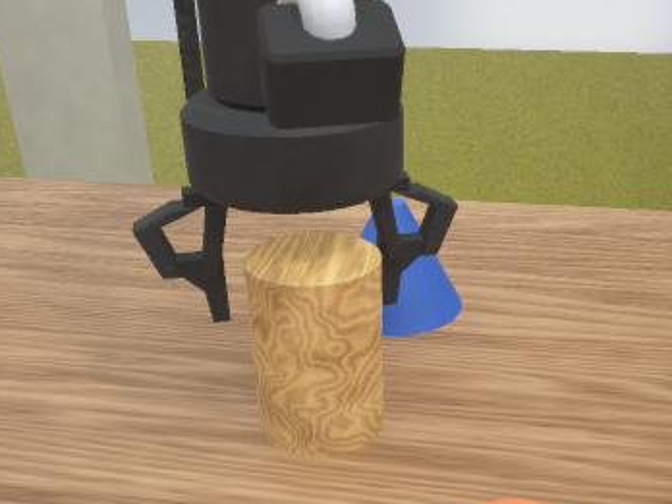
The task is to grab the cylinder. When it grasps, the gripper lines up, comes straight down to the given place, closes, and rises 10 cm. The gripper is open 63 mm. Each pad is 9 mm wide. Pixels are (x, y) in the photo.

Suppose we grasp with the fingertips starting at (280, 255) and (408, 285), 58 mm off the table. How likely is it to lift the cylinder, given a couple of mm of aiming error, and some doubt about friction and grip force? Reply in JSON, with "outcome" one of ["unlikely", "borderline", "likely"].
{"outcome": "unlikely"}
